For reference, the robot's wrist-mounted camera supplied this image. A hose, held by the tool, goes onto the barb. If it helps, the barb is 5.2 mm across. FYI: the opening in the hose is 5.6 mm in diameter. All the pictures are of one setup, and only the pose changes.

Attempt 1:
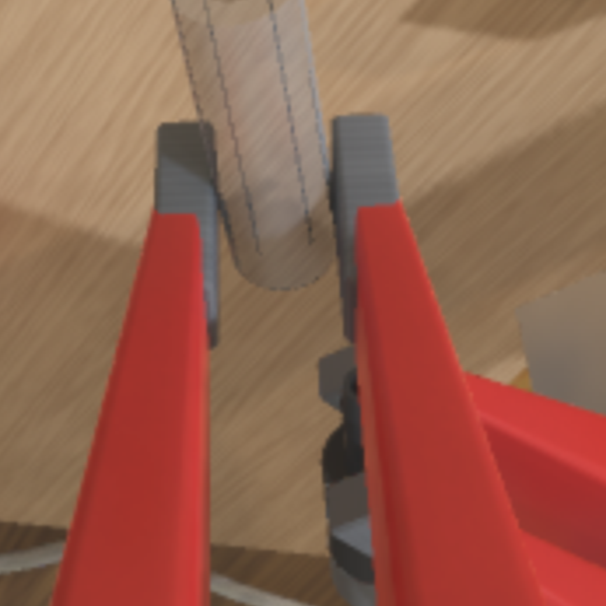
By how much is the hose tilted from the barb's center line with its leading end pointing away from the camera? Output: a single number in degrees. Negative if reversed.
-2

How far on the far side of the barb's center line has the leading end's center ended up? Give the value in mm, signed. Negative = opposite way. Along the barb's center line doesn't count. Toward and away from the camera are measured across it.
0.0

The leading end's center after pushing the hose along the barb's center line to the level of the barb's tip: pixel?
(301, 389)

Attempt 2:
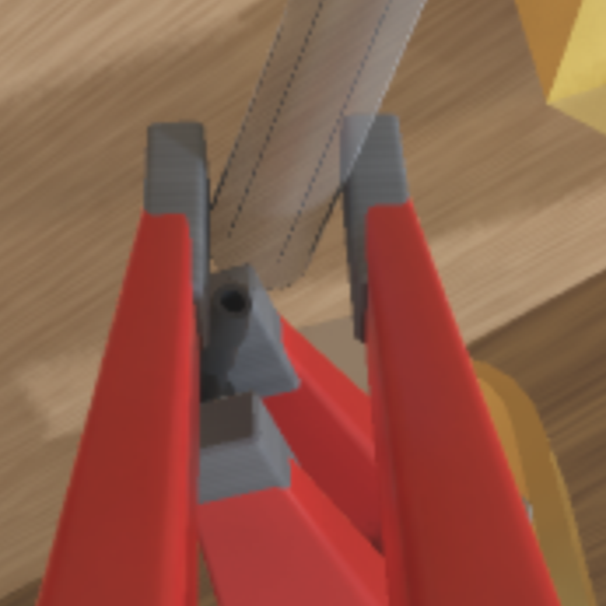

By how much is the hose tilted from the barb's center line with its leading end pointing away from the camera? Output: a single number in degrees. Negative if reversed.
-5

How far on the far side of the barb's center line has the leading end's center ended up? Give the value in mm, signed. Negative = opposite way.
0.0

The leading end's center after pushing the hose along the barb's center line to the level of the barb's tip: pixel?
(233, 300)

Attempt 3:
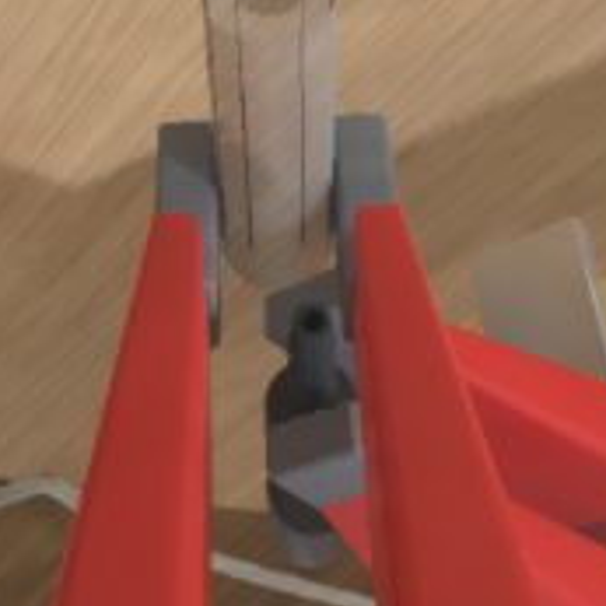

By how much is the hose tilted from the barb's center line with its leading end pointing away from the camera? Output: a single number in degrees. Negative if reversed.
0

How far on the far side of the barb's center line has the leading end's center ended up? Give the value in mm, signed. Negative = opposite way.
+2.7

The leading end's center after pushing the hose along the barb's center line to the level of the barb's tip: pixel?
(279, 296)

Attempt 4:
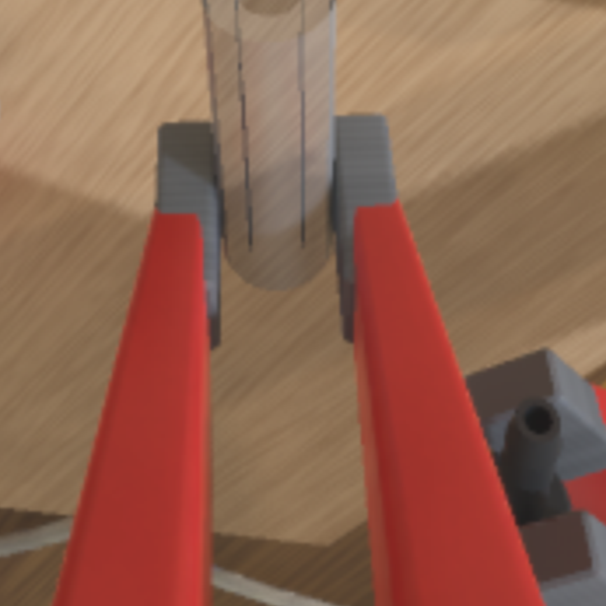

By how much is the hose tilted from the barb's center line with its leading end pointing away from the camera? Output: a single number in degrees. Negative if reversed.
0

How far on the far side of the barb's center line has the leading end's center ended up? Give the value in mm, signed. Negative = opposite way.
+11.7

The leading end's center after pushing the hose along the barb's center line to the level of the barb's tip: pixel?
(277, 263)

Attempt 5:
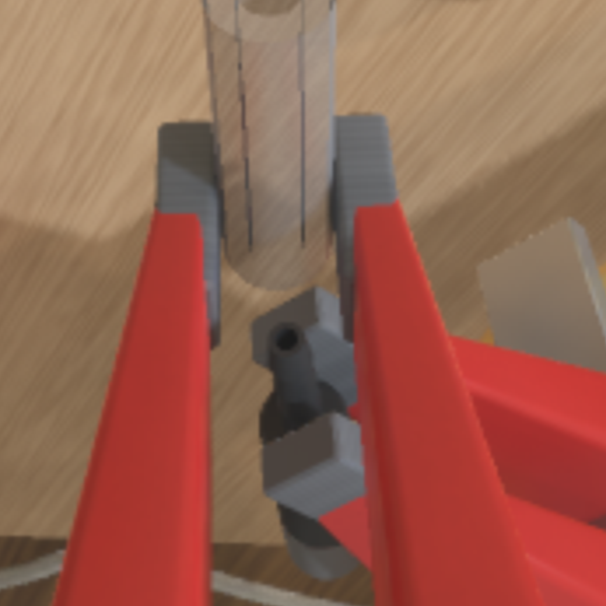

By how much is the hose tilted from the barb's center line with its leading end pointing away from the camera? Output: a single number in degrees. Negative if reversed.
+2

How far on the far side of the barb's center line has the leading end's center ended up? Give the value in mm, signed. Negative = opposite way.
-0.8

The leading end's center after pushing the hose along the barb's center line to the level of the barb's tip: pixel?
(297, 343)

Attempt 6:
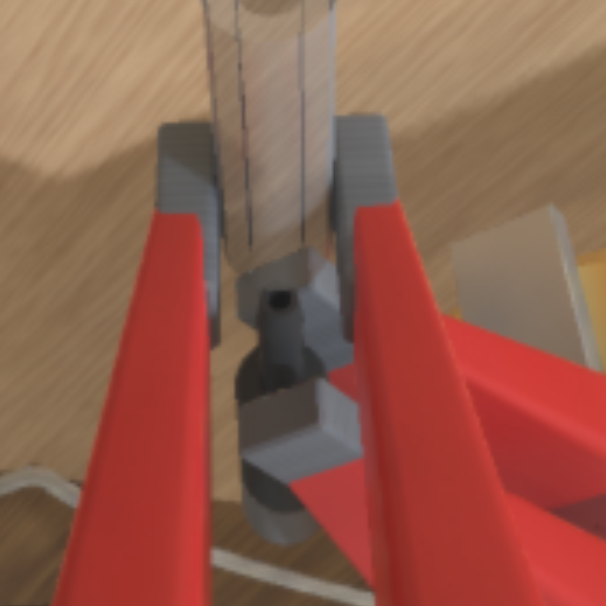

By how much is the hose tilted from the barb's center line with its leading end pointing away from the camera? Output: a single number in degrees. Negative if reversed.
0

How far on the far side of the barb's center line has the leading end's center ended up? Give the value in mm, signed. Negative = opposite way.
0.0

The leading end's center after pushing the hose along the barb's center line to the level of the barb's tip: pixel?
(279, 298)

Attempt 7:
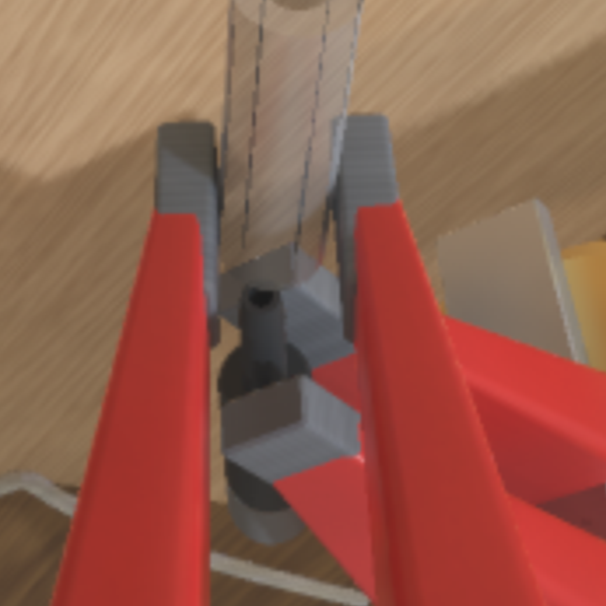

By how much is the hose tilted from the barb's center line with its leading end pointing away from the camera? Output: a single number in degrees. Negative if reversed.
-1

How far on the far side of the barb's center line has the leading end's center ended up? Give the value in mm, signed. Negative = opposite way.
+0.3

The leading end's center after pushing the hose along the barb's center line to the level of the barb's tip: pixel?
(272, 292)
